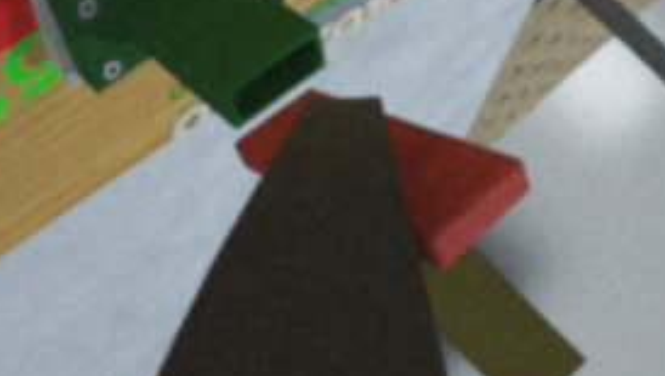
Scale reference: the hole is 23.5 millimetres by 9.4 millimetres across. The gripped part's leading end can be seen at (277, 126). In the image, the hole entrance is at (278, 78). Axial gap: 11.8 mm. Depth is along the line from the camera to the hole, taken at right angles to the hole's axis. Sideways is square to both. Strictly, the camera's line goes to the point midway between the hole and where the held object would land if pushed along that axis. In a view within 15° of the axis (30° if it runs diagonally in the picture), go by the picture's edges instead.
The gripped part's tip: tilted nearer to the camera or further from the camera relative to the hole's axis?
Further
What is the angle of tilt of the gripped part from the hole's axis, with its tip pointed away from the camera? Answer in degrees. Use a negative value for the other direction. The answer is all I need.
19.8
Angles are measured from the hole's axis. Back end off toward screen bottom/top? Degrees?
Toward screen top, 8.8°
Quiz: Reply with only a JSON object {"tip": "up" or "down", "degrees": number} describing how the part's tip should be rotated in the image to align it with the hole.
{"tip": "up", "degrees": 8.8}
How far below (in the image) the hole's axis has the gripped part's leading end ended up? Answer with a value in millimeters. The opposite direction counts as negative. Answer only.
8
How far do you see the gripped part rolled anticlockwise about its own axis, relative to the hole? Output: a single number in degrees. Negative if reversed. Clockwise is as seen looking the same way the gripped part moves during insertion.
0.0
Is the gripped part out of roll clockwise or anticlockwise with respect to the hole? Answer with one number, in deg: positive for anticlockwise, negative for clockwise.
0.0
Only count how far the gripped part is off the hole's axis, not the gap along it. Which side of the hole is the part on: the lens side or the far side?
the lens side
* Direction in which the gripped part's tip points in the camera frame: [-0.69, -0.23, 0.69]
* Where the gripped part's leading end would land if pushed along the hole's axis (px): (243, 98)
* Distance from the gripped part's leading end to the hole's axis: 10 mm
